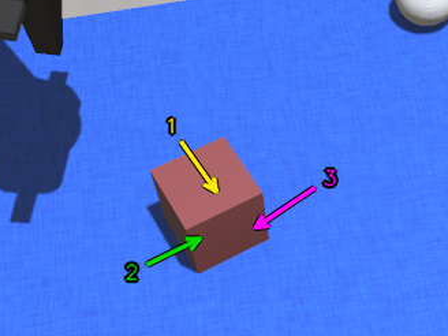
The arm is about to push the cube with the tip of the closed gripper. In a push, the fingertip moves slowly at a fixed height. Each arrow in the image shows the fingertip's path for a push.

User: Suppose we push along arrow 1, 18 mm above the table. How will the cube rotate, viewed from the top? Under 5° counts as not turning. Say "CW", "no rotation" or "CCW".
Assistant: CW

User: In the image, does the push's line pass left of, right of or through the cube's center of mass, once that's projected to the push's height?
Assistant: Right of it

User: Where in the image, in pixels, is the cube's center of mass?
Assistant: (211, 205)

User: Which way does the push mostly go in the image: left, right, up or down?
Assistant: down

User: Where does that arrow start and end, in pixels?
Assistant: From (181, 142) to (215, 190)
